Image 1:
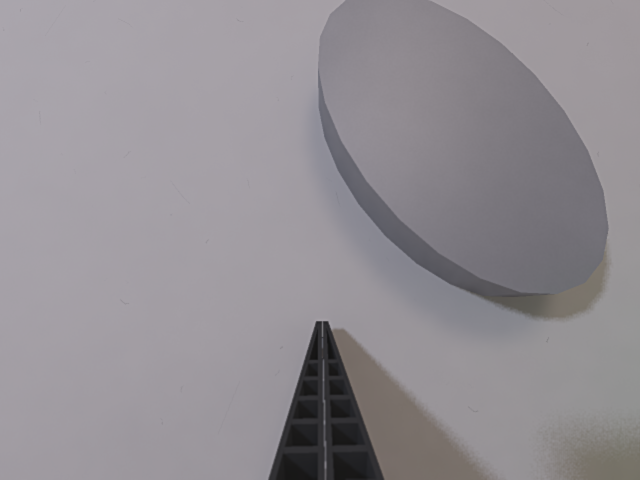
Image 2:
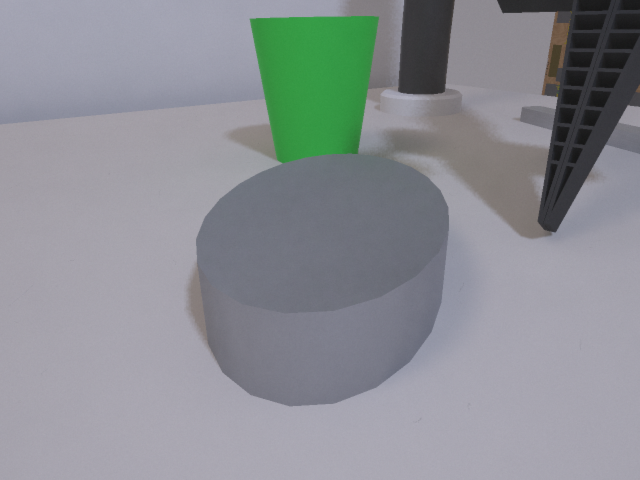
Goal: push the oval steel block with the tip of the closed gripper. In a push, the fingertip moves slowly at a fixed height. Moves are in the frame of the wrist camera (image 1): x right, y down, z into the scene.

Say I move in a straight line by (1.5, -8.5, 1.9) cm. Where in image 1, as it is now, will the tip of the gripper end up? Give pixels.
(353, 146)

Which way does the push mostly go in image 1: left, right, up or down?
up

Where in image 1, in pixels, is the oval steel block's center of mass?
(441, 143)

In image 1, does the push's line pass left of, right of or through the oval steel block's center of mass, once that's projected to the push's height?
Left of it

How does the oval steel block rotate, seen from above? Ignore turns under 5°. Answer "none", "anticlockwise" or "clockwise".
clockwise

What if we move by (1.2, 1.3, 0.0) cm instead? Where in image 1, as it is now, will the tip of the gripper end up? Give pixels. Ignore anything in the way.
(351, 368)

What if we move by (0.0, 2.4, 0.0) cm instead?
(322, 394)

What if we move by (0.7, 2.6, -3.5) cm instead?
(346, 455)

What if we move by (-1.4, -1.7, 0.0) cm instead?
(288, 296)

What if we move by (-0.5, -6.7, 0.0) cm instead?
(311, 178)
